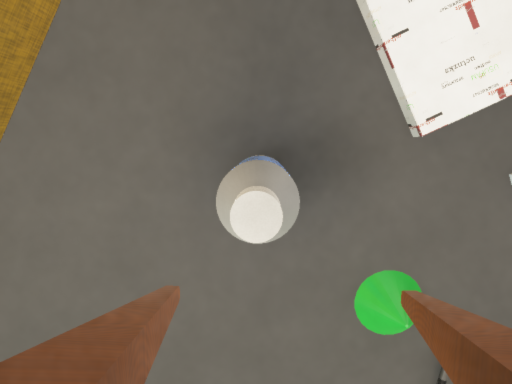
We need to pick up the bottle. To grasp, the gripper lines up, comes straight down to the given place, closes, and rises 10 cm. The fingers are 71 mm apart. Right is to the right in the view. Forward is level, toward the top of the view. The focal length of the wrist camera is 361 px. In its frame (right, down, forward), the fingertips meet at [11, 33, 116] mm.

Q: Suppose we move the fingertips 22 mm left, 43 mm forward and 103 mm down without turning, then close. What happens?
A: The fingers miss it, and close on air.

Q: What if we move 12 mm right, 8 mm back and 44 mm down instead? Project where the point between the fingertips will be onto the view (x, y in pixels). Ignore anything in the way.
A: [308, 270]

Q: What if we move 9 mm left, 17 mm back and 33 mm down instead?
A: [262, 301]
